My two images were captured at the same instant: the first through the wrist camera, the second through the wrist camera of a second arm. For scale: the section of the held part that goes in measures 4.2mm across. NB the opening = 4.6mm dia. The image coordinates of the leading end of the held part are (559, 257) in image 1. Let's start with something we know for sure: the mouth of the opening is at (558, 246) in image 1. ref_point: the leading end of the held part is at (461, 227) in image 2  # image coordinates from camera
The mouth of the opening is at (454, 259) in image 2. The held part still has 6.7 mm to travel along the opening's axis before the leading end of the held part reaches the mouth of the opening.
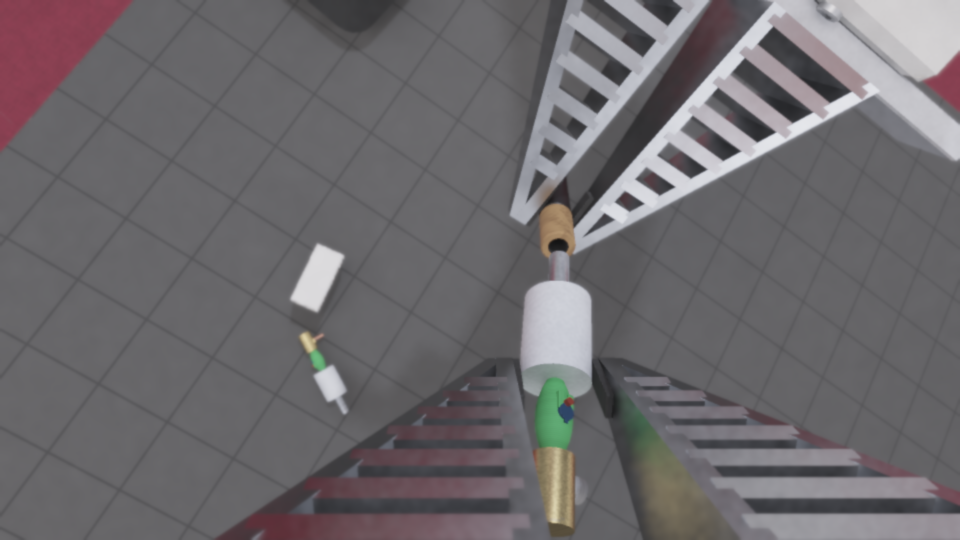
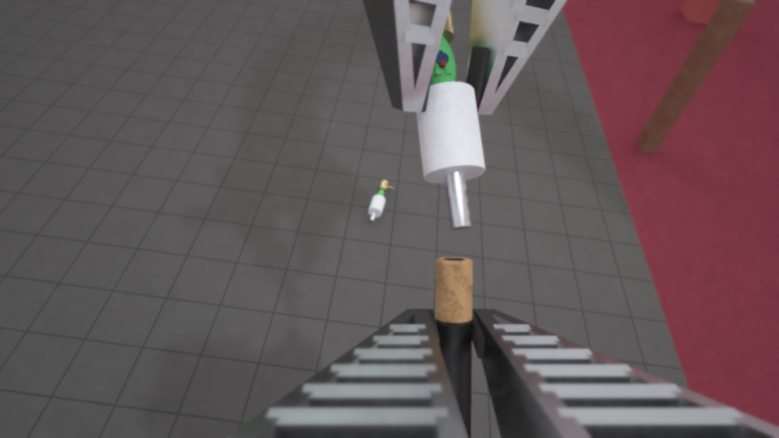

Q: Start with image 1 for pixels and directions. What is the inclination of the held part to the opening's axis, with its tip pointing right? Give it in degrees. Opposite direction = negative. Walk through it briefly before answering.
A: Tip at (559, 257)
50 mm back along its center line: (551, 498)
If it were straight, that would be at (577, 456)
The difference has a component of 31.4 px left
At about 6.76 px/mm, that's 31.4 / 6.76 = 4.6 mm
Its back end leans asin(4.6 / 50) = 5° that way, so its tip points right
Final answer: +5
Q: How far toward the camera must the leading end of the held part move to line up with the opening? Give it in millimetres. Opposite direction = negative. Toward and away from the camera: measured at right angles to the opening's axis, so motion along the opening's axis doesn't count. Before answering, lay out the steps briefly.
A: Image 1: tip at (559, 257), opening at (558, 246)
Image 2: tip at (461, 227), opening at (454, 259)
Let g be the gap along the axis, d the offset away from image 1's camera, and s the offset to the right in image 1
s ≈ 0.0 mm
In image 1 it looks 2.2 mm out along the axis: 0.55 g + 0.83 d = 2.2
In image 2 it looks 6.5 mm out along the axis: 0.99 g + 0.09 d - 0.11 s = 6.5
Solving: g = 6.7 mm, d = -1.8 mm
Final answer: -1.8
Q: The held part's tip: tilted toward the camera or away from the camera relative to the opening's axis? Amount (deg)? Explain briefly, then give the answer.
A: Tip at (559, 257)
50 mm back along its center line: (551, 498)
If it were straight, that would be at (577, 456)
The difference has a component of 51.1 px away from the camera
At about 4.11 px/mm, that's 51.1 / 4.11 = 12.4 mm
Its back end leans asin(12.4 / 50) = 14° that way, so its tip points toward the camera
Final answer: 14° toward
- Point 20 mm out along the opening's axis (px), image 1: (563, 303)
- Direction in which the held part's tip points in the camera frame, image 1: [0.11, -0.77, 0.63]
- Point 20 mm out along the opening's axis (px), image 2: (454, 163)
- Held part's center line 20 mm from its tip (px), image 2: (449, 136)
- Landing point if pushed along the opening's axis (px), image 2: (460, 260)
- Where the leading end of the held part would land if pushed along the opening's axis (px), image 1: (557, 240)
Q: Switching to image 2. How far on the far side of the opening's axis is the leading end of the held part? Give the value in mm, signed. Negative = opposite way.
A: -1.2
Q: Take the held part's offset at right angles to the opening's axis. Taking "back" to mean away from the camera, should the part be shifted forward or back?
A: back
